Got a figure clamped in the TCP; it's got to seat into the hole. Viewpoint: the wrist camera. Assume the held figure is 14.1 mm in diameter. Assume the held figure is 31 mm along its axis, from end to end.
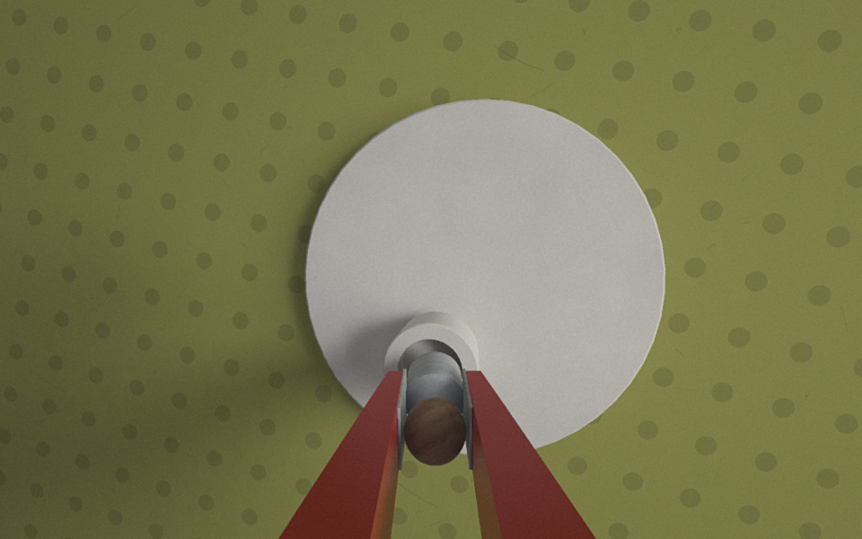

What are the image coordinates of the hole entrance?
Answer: [429, 371]
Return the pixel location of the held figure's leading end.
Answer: [434, 376]
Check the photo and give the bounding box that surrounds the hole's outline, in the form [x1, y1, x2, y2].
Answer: [397, 339, 462, 403]
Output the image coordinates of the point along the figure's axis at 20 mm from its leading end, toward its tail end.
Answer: [434, 418]
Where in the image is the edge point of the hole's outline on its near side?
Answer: [440, 341]
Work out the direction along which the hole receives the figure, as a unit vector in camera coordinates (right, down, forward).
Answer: [0.12, -0.06, 0.99]
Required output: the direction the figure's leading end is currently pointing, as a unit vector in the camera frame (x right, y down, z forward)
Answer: [0.01, -0.17, 0.99]
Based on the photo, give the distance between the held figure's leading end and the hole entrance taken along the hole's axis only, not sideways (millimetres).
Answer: 1
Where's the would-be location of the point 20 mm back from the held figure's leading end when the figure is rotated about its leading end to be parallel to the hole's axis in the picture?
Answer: [423, 408]
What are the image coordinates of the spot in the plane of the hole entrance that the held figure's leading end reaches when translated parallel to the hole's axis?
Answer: [434, 374]
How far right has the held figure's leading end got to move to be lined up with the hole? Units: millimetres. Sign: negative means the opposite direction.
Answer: -2
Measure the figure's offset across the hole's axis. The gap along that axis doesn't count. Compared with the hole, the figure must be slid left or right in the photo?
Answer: Left
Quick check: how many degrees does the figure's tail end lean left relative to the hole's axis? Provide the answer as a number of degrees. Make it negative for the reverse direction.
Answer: -8
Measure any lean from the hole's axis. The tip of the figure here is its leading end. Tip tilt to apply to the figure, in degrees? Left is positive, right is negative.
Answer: -8°
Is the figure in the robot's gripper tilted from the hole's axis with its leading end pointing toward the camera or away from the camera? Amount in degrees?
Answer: 4° toward
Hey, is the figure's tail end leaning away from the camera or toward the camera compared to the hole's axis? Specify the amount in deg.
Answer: 4° away
